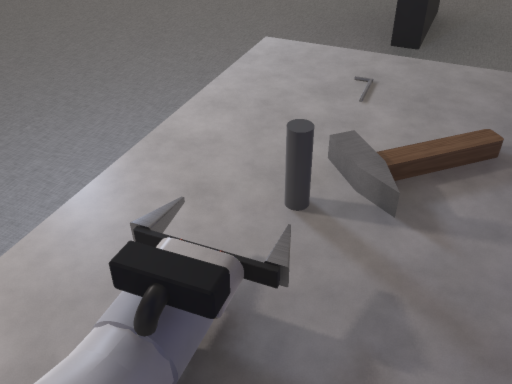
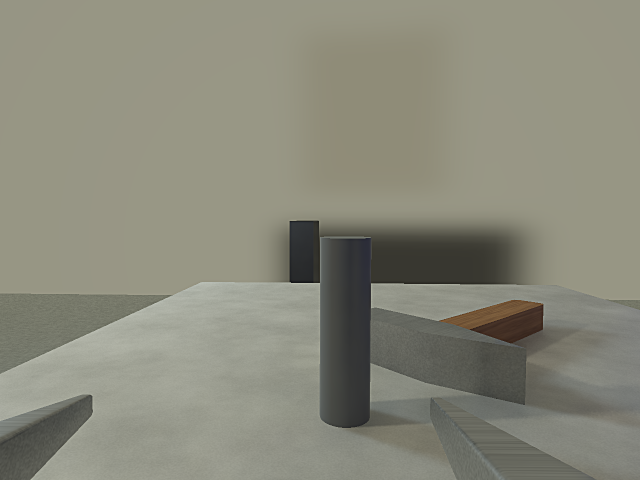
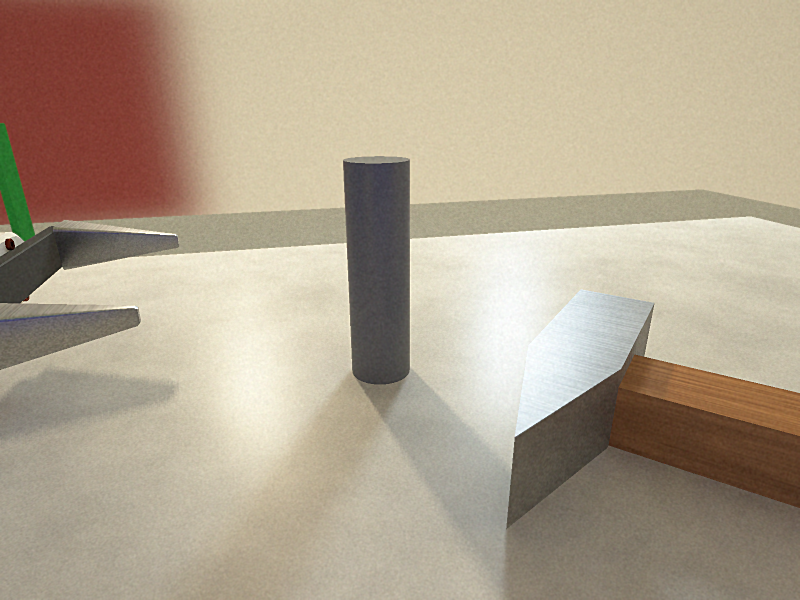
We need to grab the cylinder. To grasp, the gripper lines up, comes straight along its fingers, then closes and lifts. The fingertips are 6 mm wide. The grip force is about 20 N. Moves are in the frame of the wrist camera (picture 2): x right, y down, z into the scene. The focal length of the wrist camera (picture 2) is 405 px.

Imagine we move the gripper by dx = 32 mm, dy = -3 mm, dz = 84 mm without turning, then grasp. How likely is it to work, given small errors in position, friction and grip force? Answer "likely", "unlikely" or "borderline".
likely

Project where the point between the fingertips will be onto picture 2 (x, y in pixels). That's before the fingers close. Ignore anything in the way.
[349, 329]
